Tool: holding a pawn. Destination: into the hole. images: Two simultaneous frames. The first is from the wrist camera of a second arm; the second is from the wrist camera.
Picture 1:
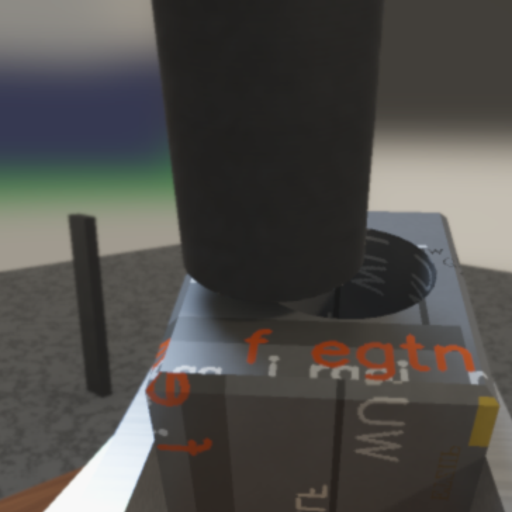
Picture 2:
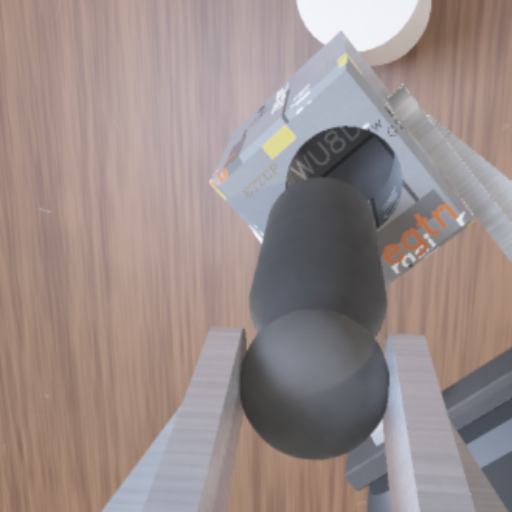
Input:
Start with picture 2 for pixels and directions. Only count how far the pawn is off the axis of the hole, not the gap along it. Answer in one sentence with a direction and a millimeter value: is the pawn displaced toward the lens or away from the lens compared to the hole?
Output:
It is displaced 8 mm away from the lens.
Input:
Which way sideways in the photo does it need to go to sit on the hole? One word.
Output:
right
